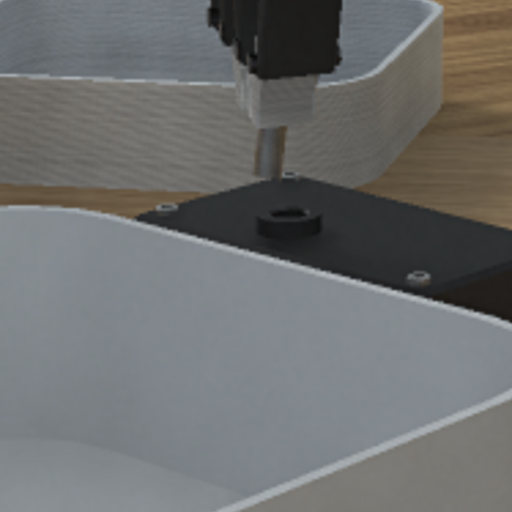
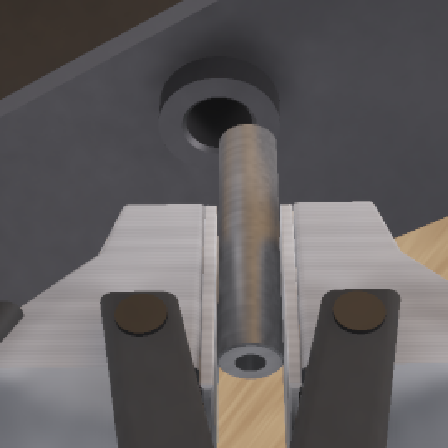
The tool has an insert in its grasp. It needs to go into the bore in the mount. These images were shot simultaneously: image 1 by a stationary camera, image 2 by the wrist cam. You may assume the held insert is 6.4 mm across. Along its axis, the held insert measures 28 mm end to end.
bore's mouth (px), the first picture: (289, 212)
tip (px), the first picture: (266, 174)
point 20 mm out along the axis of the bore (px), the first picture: (289, 126)
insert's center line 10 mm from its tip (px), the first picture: (272, 131)
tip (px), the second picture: (247, 144)
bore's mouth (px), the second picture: (219, 126)
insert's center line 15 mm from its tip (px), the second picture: (249, 251)
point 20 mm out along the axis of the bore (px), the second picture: (217, 247)
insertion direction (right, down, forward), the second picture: [0.01, -0.68, 0.73]
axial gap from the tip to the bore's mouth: 8.3 mm
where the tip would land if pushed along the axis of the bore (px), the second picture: (247, 97)
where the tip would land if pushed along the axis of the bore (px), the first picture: (266, 210)

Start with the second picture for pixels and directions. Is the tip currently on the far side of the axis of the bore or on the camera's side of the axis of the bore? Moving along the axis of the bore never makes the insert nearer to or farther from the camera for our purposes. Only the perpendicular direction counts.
camera's side

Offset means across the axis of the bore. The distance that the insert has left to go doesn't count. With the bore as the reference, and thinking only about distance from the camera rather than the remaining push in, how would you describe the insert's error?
Closer to the camera than the target

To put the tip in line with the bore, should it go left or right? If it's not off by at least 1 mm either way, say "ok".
left

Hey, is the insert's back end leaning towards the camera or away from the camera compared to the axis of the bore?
away

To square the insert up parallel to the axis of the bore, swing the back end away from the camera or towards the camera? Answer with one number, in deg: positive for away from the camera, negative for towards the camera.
-7

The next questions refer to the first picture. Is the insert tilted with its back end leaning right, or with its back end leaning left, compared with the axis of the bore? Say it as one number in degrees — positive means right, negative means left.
6

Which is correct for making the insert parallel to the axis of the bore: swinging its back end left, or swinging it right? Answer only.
left
